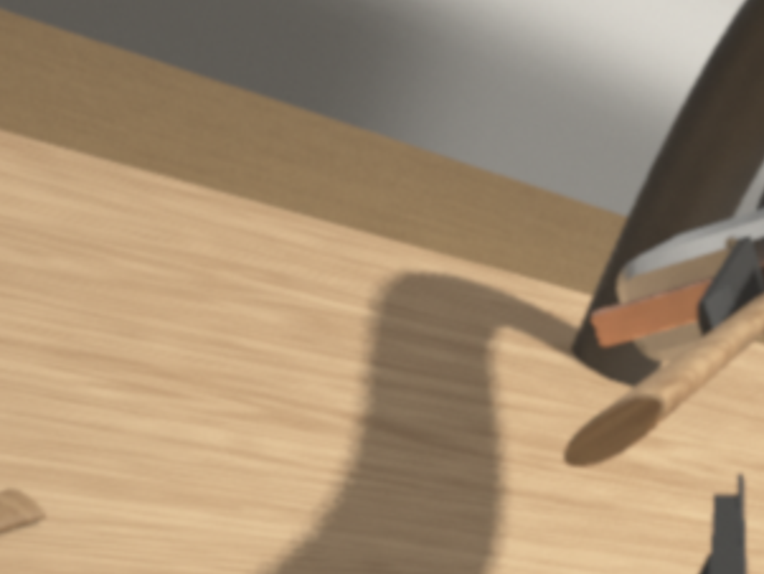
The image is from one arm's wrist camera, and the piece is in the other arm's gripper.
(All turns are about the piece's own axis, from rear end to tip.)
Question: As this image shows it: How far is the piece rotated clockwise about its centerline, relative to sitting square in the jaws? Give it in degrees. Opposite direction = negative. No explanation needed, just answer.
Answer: -16.5
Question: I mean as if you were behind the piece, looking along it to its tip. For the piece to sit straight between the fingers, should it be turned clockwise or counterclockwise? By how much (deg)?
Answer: counterclockwise, 16.5 degrees
